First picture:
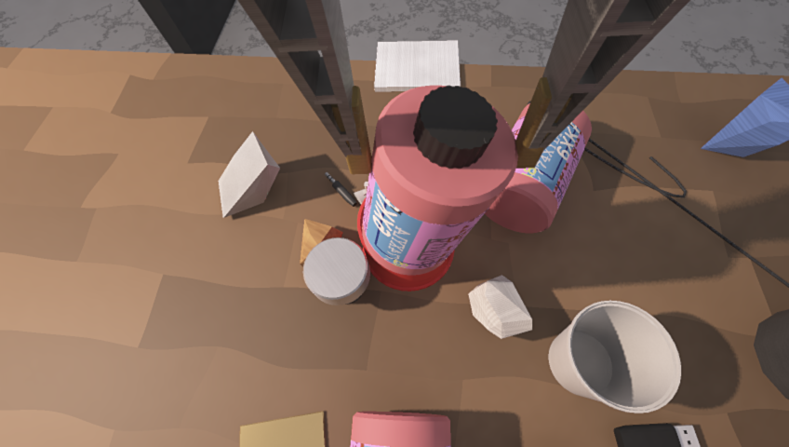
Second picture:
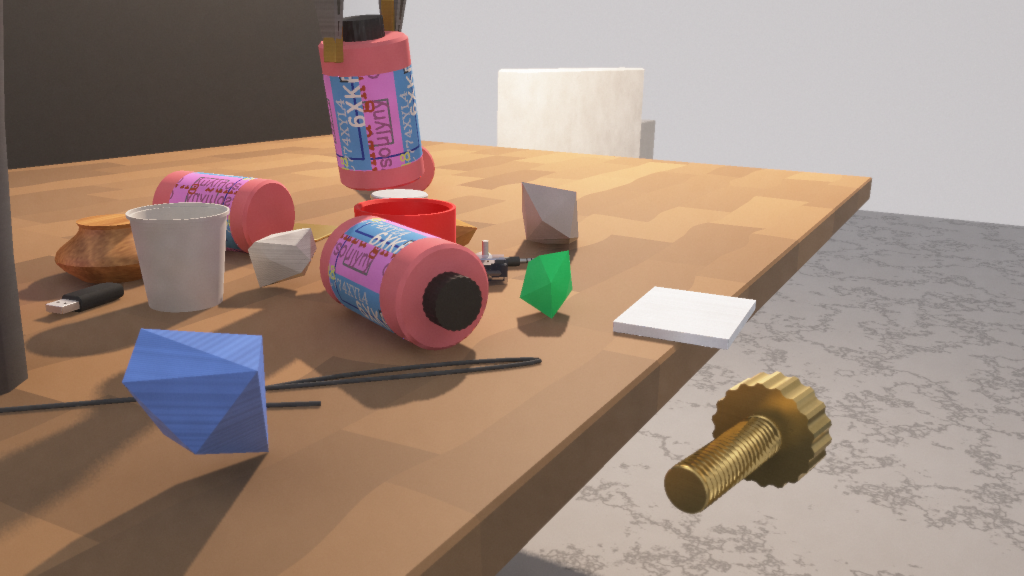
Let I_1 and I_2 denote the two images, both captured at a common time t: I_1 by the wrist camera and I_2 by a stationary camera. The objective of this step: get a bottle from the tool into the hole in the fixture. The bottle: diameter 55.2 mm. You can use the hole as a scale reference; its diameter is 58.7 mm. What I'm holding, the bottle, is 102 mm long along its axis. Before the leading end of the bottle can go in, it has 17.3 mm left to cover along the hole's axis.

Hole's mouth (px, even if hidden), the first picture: (407, 219)
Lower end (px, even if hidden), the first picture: (408, 231)
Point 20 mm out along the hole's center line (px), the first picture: (406, 205)
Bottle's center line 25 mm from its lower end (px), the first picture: (416, 213)
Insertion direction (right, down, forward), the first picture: [0.05, 0.43, 0.90]
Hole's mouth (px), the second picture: (405, 206)
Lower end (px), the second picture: (383, 178)
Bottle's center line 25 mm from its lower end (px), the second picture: (377, 141)
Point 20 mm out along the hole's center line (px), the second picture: (404, 175)
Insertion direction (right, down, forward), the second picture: [-0.02, 0.96, 0.27]
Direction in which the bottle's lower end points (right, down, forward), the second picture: [0.08, 0.90, 0.42]
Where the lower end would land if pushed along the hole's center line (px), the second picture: (383, 204)
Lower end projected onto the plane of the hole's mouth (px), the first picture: (408, 242)

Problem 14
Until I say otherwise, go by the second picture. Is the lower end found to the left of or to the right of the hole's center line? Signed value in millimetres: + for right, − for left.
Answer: -14.2

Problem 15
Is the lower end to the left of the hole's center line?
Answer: Yes

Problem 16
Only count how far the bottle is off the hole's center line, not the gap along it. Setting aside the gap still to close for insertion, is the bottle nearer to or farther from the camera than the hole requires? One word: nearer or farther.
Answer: farther

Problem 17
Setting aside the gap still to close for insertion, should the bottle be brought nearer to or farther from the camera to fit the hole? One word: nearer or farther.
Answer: nearer

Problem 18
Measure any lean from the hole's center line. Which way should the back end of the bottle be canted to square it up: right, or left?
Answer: It should be canted right.

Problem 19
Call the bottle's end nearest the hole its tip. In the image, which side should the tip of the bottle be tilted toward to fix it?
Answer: Left

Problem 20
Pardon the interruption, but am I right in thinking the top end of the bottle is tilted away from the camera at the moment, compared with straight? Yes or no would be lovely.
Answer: No

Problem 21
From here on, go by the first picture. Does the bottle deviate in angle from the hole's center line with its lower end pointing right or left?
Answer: Left

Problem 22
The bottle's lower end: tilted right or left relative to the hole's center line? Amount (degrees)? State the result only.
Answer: 11 degrees left

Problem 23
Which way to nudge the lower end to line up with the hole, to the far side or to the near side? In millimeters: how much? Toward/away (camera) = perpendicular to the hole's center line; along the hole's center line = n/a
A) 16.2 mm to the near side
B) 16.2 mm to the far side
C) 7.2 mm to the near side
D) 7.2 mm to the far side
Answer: B

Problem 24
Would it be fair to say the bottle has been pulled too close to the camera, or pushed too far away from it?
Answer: pulled
